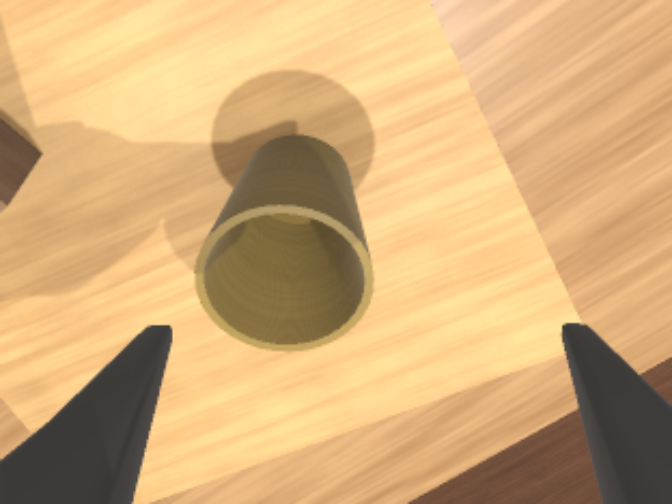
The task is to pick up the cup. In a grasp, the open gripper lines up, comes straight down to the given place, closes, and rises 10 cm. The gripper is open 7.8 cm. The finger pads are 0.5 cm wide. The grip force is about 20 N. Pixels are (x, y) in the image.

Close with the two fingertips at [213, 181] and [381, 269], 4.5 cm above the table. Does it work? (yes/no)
yes
